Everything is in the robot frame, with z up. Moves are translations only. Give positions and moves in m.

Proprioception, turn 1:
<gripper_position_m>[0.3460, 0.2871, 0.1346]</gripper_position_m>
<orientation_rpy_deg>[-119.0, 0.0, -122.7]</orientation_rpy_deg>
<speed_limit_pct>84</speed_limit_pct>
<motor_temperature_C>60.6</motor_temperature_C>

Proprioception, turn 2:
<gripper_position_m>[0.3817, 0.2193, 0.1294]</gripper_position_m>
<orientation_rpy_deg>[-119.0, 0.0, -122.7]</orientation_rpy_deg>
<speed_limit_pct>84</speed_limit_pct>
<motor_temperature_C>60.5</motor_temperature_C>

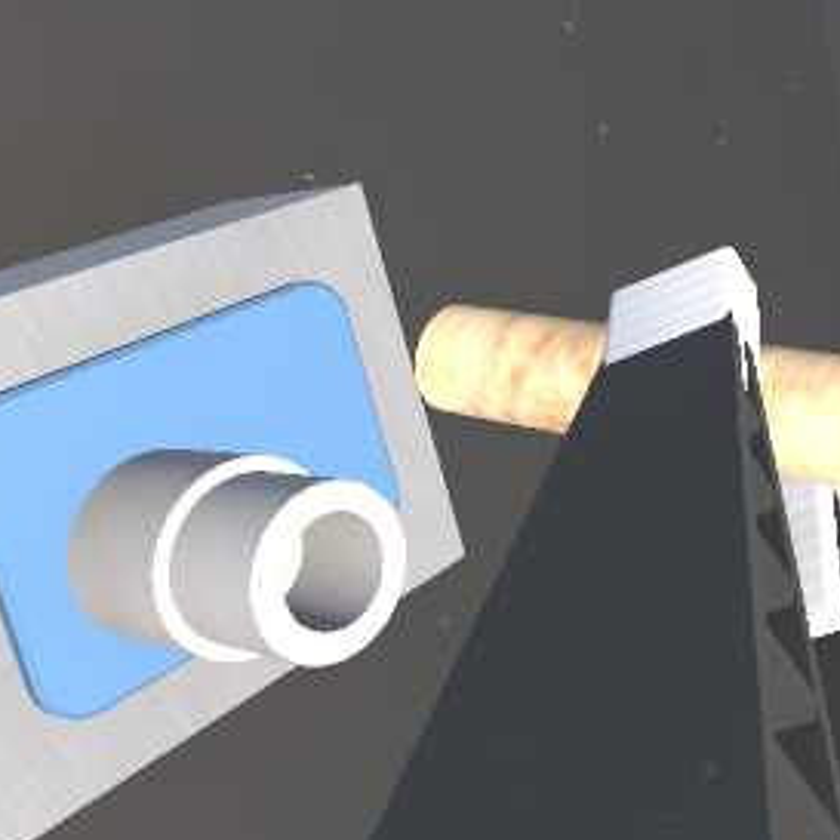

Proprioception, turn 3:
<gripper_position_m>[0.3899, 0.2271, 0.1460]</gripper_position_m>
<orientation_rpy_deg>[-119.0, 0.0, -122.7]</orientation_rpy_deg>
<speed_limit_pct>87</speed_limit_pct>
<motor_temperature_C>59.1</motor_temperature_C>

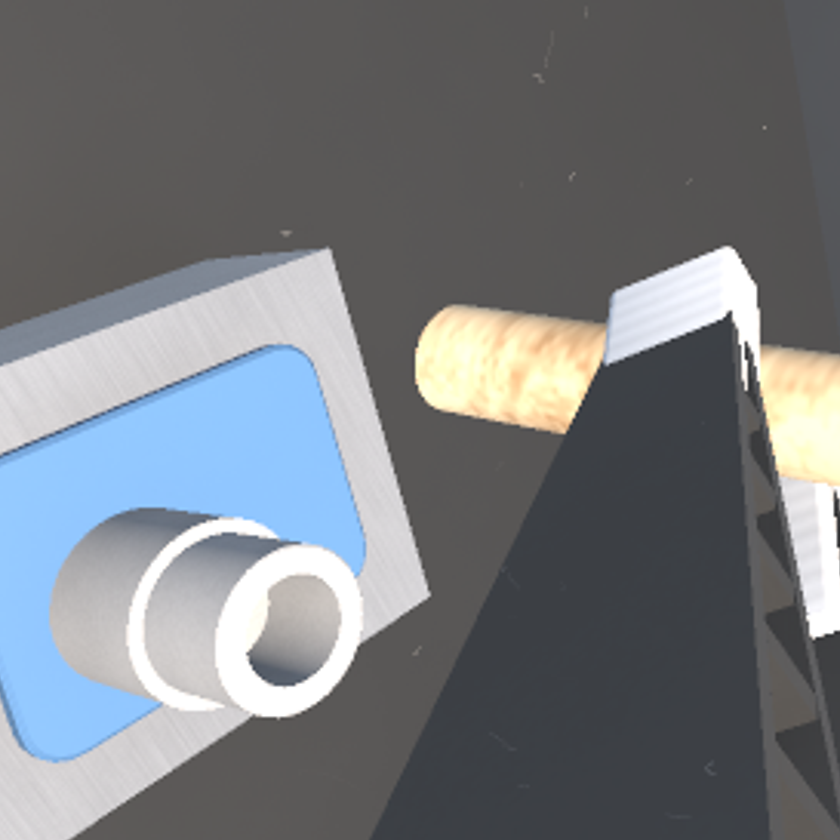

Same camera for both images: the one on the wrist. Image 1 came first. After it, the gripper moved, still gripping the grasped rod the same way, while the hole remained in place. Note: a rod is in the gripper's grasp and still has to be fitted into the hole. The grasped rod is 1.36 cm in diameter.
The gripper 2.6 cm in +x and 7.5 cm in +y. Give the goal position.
[0.4159, 0.3021, 0.1460]

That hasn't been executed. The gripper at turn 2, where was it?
[0.3817, 0.2193, 0.1294]

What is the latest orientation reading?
[-119.0, 0.0, -122.7]

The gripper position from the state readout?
[0.3899, 0.2271, 0.1460]

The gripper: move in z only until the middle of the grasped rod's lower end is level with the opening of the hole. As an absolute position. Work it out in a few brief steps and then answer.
Now at [0.3899, 0.2271, 0.1460]
Move by [0.0000, 0.0000, -0.0197]
x: 0.3899 + 0.0000 = 0.3899
y: 0.2271 + 0.0000 = 0.2271
z: 0.1460 - 0.0197 = 0.1263
Final answer: [0.3899, 0.2271, 0.1263]
